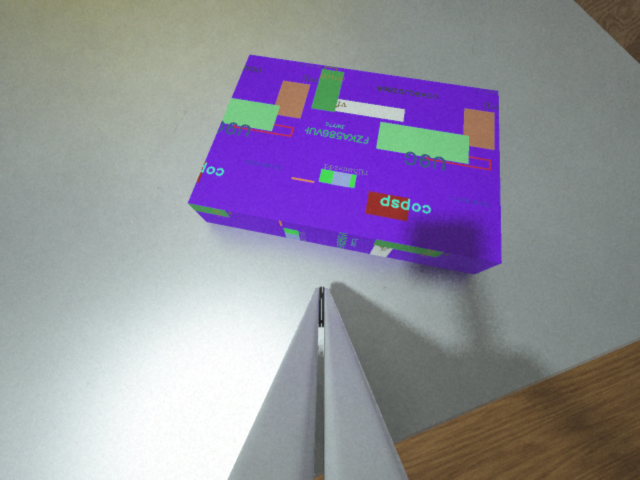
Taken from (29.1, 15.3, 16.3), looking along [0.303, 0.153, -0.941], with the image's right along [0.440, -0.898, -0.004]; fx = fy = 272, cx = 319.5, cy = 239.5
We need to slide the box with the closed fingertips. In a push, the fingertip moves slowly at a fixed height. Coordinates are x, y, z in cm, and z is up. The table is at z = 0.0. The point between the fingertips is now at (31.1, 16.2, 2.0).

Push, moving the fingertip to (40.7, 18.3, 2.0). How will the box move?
It slides along with almost no turn.

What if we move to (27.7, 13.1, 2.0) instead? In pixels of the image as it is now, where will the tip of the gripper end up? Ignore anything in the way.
(350, 389)

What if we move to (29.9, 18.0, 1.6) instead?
(281, 300)
